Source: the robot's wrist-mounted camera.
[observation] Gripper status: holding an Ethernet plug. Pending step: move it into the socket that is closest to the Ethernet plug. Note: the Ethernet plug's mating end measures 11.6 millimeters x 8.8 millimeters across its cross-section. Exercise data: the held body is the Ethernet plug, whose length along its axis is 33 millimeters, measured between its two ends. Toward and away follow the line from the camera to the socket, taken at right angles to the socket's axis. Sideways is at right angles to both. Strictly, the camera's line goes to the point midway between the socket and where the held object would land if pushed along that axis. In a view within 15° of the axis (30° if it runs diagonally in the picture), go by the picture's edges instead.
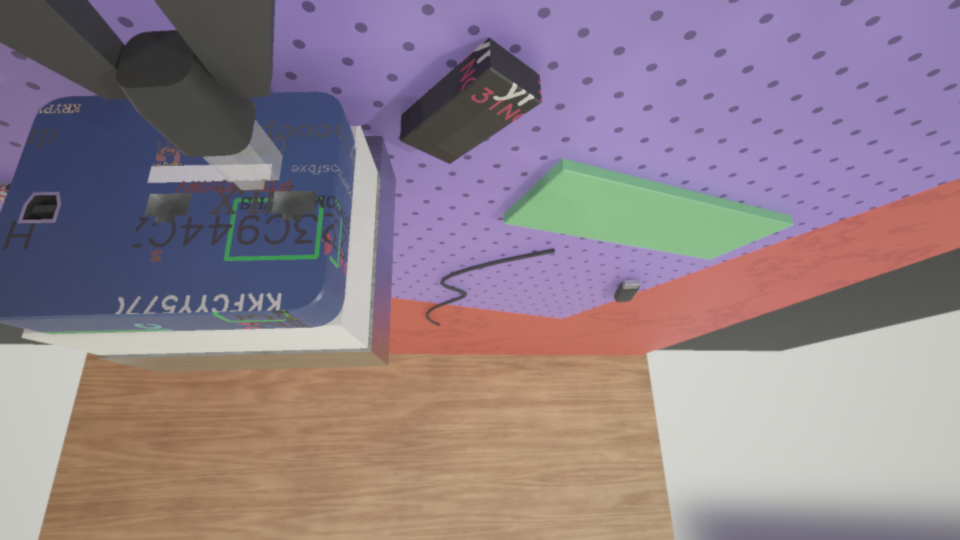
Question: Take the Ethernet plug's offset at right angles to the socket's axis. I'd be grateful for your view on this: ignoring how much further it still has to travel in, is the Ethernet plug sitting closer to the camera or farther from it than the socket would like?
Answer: closer
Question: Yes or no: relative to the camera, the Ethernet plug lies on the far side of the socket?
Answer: No
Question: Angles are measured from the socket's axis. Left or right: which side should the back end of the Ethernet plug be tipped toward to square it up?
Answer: Right
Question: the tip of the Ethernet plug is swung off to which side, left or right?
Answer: right
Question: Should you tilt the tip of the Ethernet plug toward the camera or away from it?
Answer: away
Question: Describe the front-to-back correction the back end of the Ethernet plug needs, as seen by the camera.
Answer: Leaning toward the camera
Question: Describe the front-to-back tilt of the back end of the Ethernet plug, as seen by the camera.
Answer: Leaning away from the camera
